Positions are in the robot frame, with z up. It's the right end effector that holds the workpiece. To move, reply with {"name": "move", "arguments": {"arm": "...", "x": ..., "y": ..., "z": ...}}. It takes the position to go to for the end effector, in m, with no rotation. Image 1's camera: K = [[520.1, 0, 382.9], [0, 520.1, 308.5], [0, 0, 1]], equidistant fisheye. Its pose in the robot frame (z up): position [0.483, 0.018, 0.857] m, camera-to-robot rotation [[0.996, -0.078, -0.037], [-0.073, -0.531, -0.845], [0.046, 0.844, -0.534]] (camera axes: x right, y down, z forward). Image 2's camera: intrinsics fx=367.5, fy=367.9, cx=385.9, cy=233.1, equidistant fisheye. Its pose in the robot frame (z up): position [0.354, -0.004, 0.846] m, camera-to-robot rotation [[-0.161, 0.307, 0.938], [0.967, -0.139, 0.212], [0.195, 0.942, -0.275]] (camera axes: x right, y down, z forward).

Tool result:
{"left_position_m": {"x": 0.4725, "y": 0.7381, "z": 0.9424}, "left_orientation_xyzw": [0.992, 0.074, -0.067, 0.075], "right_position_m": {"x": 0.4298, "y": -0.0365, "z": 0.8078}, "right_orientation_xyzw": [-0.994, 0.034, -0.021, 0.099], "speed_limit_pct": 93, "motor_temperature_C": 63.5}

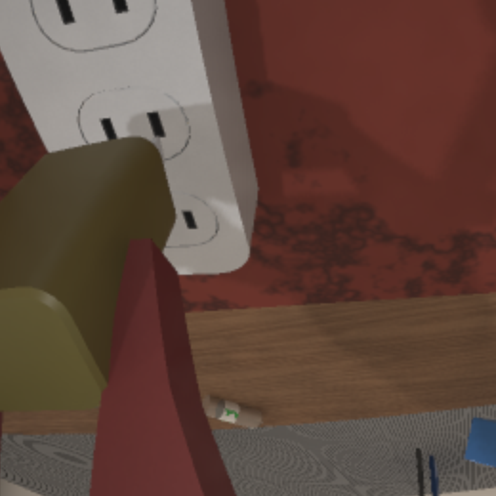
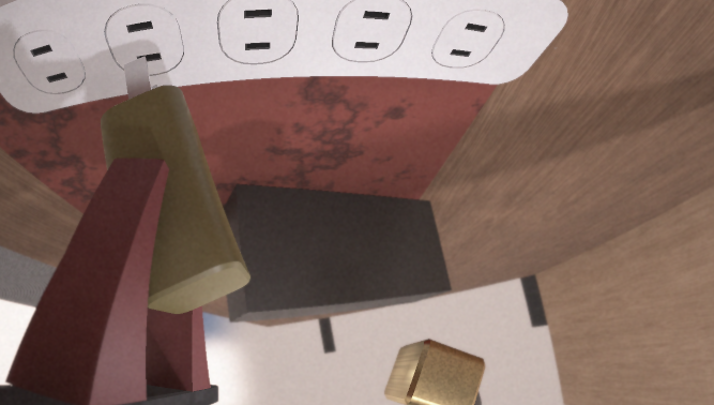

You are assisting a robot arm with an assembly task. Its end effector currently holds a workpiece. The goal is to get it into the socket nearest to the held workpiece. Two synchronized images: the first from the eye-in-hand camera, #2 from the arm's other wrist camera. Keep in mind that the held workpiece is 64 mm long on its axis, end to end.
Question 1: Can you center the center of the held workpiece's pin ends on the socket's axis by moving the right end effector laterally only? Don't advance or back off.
{"name": "move", "arguments": {"arm": "right", "x": 0.4262, "y": -0.0362, "z": 0.8078}}
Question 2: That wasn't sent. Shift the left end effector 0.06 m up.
{"name": "move", "arguments": {"arm": "left", "x": 0.4725, "y": 0.7381, "z": 1.0024}}
